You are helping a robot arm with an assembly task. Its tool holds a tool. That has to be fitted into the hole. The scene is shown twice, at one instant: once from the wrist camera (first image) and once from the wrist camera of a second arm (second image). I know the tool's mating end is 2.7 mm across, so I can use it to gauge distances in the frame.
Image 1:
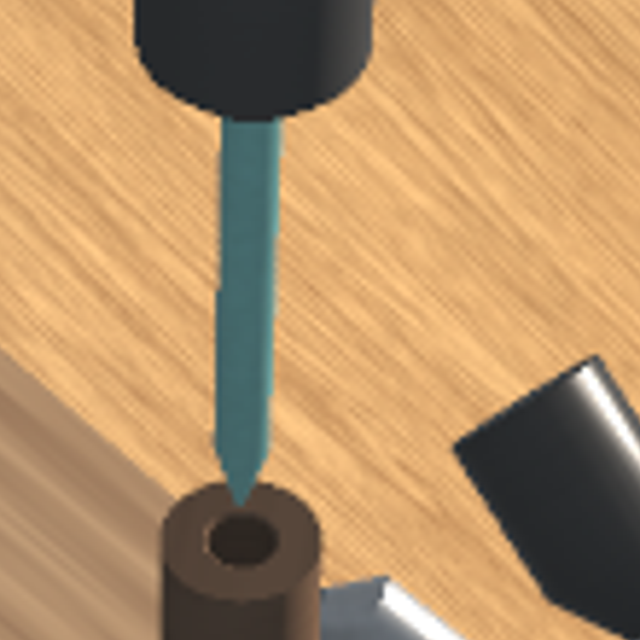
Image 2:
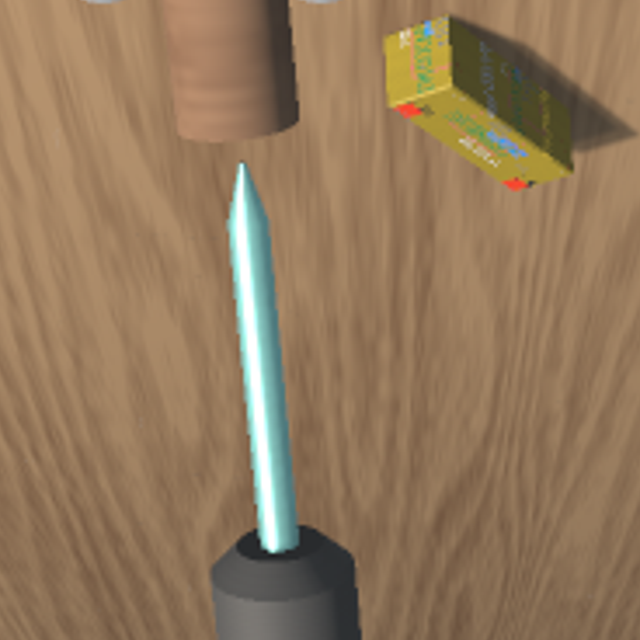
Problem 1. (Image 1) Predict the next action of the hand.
It's lined up and straight, so guide it straight in.
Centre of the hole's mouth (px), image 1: (241, 539)
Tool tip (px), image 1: (240, 503)
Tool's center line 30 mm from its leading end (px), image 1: (253, 35)
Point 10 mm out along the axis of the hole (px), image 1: (243, 398)
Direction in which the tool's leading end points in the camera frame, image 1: [-0.04, 0.70, 0.71]
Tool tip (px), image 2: (242, 162)
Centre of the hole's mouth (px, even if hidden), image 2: (238, 124)
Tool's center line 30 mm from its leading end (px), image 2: (282, 572)
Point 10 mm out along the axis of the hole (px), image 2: (252, 268)
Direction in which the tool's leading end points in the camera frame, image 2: [-0.10, -0.93, -0.36]
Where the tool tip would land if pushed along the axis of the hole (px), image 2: (238, 123)
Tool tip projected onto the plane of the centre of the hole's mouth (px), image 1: (239, 539)
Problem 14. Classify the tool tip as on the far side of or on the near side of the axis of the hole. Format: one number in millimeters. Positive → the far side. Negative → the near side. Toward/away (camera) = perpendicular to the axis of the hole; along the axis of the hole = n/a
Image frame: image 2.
0.1
